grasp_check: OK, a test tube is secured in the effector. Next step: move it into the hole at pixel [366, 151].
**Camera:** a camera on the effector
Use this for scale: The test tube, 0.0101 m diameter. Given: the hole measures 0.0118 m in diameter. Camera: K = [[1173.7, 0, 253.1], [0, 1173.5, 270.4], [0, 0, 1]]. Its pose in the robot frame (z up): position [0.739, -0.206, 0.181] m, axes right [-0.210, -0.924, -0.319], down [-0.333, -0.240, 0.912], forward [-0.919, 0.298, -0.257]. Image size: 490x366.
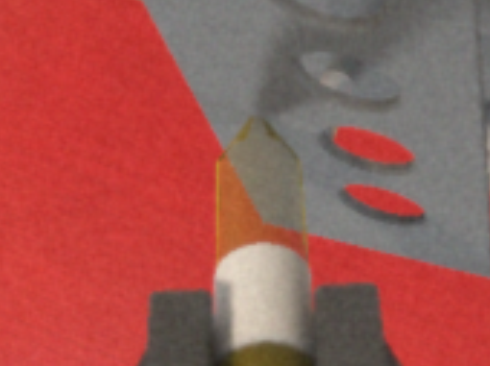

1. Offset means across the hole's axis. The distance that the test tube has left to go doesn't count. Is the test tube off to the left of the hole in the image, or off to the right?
It's off to the left.
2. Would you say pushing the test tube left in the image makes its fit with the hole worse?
Yes
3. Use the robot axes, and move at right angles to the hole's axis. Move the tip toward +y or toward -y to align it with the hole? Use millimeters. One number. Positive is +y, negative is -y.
-13
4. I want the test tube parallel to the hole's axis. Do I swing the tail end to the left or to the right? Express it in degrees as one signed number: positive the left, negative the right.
15.1
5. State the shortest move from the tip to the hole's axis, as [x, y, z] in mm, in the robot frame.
[-3.3, -13.5, 0.0]
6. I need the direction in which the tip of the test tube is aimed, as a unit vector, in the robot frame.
[-0.41, 0.40, -0.82]
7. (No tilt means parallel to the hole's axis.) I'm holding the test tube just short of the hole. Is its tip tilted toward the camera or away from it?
Away from the camera.
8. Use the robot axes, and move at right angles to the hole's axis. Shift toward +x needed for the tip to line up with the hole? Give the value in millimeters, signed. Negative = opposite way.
-3
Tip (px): (256, 123)
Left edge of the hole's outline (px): (321, 135)
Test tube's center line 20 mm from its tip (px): (261, 235)
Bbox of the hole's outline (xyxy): [320, 128, 413, 173]
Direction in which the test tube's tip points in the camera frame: [-0.02, -0.71, 0.70]
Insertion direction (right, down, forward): [0.32, -0.91, 0.26]
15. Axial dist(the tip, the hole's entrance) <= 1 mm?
Yes
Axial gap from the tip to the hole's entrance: 1 mm
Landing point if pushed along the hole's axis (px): (259, 117)
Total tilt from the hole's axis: 34.8°
